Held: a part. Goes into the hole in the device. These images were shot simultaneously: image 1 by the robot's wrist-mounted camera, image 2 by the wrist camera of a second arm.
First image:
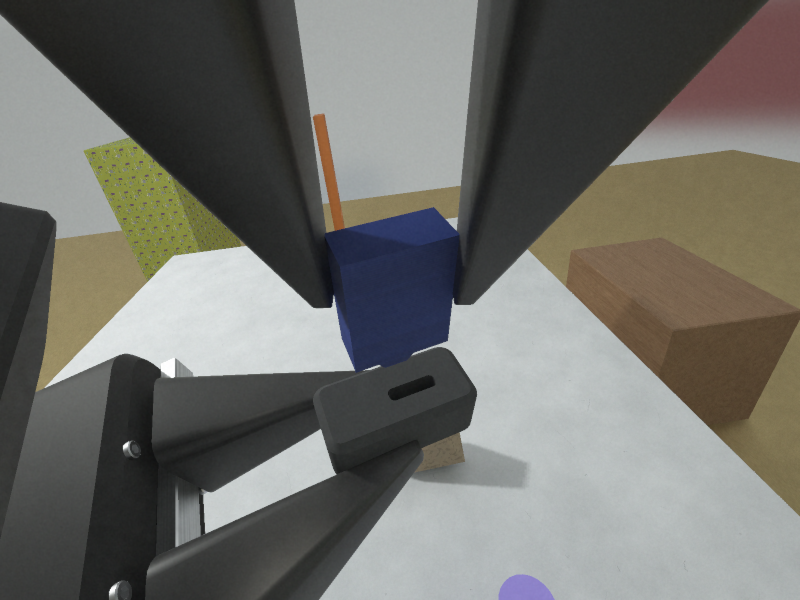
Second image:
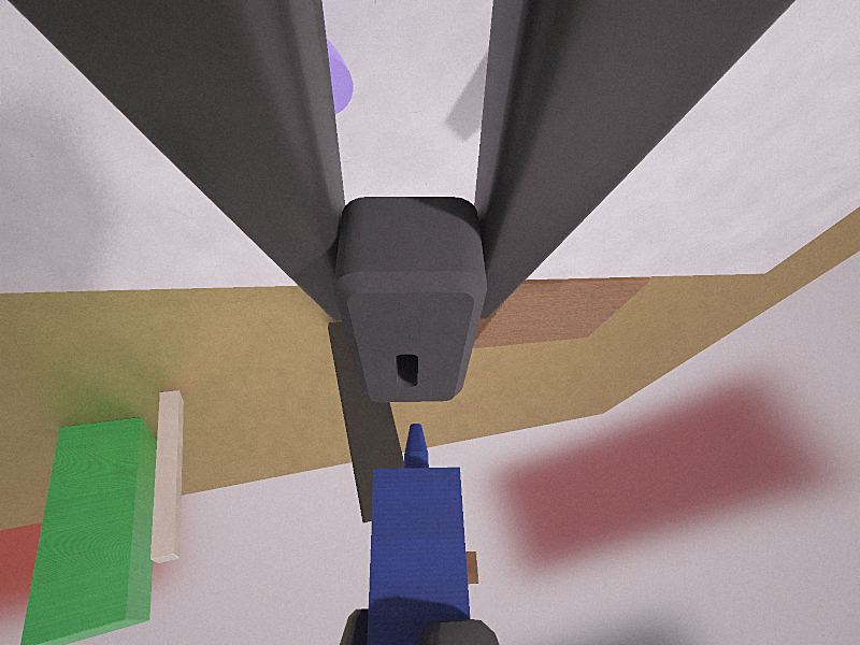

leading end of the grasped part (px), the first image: (395, 361)
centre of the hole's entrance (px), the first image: (412, 387)
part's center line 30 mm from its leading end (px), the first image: (392, 267)
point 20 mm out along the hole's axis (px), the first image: (413, 339)
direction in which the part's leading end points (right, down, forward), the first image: [0.02, 0.72, 0.69]
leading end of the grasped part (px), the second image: (415, 430)
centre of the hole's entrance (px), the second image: (407, 371)
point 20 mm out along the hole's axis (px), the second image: (407, 489)
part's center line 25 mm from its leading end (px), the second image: (418, 629)
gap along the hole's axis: 12 mm
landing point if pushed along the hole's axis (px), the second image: (414, 361)
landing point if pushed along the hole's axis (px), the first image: (396, 388)
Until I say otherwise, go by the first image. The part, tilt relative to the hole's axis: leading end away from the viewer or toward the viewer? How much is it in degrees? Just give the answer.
0°
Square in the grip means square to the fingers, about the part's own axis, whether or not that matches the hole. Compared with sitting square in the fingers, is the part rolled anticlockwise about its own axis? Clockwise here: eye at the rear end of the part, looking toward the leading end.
yes
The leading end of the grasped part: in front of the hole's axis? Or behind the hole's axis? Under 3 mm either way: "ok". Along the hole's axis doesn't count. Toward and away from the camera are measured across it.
ok
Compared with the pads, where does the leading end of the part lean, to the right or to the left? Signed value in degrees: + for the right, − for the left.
0
